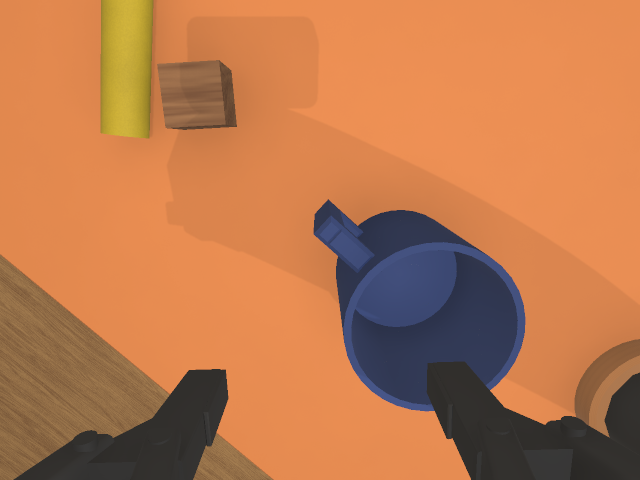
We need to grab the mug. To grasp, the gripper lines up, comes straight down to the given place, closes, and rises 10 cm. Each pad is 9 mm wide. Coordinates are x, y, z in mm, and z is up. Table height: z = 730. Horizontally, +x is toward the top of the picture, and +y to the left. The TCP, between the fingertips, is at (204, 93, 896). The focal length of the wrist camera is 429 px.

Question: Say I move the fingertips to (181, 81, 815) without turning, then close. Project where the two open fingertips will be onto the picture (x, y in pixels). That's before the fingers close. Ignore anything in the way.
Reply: (291, 333) and (408, 330)

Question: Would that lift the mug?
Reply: Yes

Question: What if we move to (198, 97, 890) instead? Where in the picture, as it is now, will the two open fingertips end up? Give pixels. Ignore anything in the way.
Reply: (219, 391) and (407, 385)

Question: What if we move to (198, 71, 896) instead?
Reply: (307, 403) and (504, 397)

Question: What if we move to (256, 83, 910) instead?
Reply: (248, 202) and (500, 193)

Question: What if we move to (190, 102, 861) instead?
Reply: (225, 365) and (377, 360)

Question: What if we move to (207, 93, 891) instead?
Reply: (230, 365) and (423, 359)

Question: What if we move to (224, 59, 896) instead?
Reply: (353, 318) and (560, 311)
